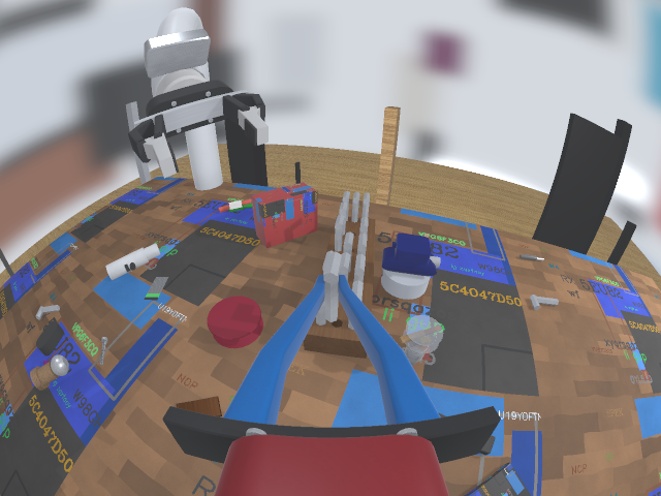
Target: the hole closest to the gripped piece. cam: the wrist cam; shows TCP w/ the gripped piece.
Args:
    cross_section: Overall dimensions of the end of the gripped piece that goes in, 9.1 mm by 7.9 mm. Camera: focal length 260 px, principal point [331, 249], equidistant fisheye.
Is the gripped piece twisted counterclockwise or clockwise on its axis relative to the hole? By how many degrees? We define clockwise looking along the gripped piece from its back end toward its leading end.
Hard to tell from this view: probably between 21 deg clockwise and 8 deg counterclockwise. I'd look again from closer, or from another side.
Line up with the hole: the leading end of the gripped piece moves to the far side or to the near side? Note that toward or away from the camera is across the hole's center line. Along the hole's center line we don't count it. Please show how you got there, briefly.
Leading end at [331, 317], hole at [337, 323]
Gap along the axis ≈ 27.0 mm
Pushed straight in, it lands at [331, 339]
Its miss has a component of 16.7 px to the near side
Scale that way ≈ 1.0 px/mm
Offset = 16.7 / 1.0 = 16.7 mm
Answer: far side
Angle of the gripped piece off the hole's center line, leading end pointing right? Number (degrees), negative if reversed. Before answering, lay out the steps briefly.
Leading end at [331, 317]
30 mm back along its center line: [331, 288]
If it were straight, that would be at [332, 287]
The difference has a component of 0.9 px left
At about 1.62 px/mm, that's 0.9 / 1.62 = 0.6 mm
Its back end leans asin(0.6 / 30) = 1° that way, so its leading end points right
Answer: 1
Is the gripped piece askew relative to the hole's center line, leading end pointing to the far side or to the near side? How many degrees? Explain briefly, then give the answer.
Leading end at [331, 317]
30 mm back along its center line: [331, 288]
If it were straight, that would be at [332, 287]
The difference has a component of 1.1 px to the near side
At about 1.12 px/mm, that's 1.1 / 1.12 = 1.0 mm
Its back end leans asin(1.0 / 30) = 2° that way, so its leading end points to the far side
Answer: far side, 2 deg
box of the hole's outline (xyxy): [331, 318, 342, 327]
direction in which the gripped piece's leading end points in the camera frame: [0.00, 0.79, 0.61]
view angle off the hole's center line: 38 deg
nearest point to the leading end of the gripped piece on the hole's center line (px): [338, 300]
